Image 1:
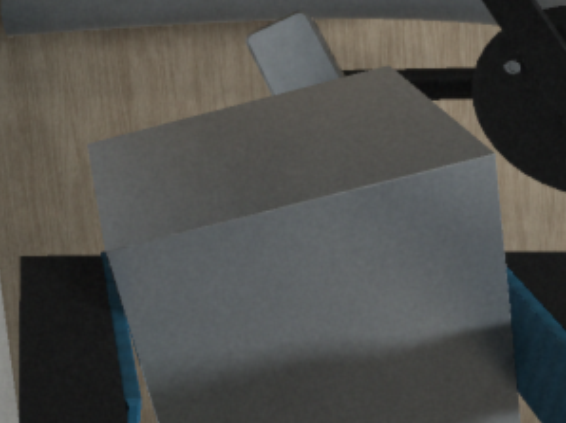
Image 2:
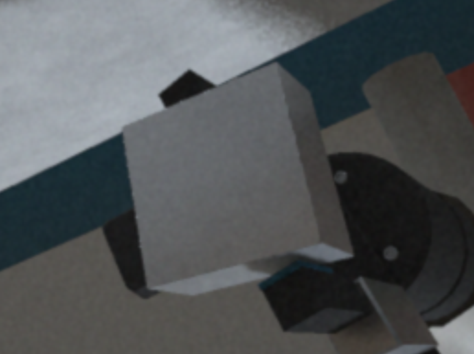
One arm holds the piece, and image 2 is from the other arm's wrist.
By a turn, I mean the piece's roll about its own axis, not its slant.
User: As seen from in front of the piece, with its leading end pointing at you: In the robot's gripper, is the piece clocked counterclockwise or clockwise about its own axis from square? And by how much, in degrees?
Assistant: clockwise, 16.6 degrees
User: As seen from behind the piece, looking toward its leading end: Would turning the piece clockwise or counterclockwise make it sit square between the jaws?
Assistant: clockwise
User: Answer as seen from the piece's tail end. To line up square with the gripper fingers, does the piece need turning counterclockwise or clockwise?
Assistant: clockwise
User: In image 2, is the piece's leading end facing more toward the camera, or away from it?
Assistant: toward
